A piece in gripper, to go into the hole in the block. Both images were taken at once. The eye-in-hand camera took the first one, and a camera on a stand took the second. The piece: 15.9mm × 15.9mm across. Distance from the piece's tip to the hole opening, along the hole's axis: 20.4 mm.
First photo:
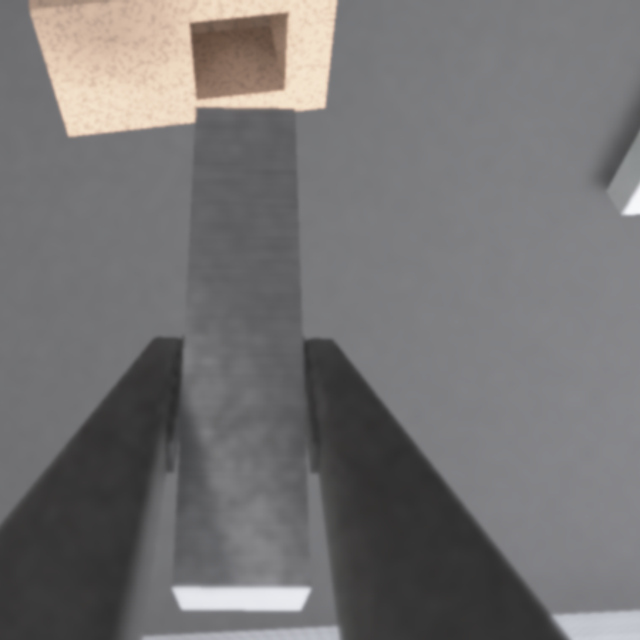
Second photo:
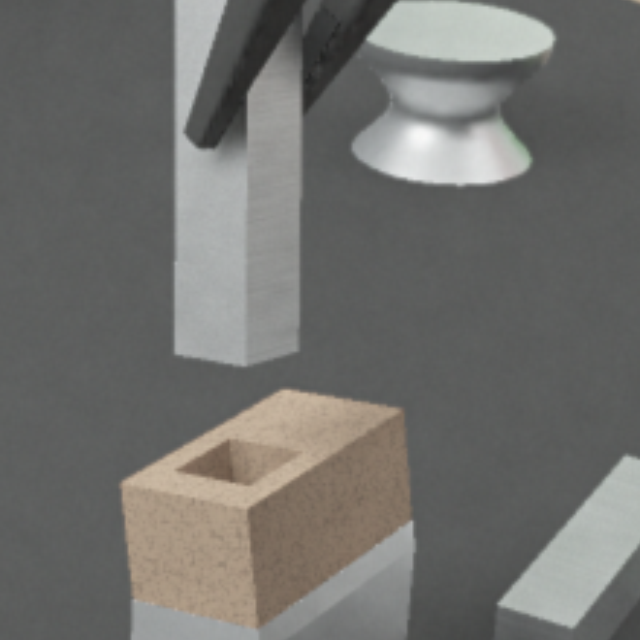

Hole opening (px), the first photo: (239, 58)
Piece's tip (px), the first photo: (245, 143)
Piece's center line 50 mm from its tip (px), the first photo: (242, 416)
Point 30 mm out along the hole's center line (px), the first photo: (265, 187)
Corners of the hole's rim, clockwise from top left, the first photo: (188, 22), (288, 11), (285, 90), (196, 100)
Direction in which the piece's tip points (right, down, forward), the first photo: [0.00, -0.90, 0.44]
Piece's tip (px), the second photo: (237, 352)
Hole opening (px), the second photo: (239, 461)
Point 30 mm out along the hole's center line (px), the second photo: (224, 304)
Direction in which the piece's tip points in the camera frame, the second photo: [-0.01, 0.99, 0.14]
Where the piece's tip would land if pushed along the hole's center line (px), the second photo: (246, 458)
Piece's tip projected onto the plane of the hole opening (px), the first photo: (229, 58)

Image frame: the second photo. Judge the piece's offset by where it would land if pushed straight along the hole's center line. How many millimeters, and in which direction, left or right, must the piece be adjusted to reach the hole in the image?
1.5 mm, left

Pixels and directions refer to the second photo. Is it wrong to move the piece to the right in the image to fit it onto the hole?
Yes

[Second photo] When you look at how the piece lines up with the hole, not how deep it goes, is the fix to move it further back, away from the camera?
No

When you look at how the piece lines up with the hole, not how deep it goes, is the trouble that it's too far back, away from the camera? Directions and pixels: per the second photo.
Yes

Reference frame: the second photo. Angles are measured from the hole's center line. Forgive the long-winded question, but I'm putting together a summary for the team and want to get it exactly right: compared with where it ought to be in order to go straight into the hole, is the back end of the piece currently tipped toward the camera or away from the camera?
Away

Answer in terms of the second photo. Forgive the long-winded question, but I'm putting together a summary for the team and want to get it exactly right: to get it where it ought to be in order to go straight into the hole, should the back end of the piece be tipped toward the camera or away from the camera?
Toward

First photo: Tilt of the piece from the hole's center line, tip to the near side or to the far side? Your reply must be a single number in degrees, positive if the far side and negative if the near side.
2
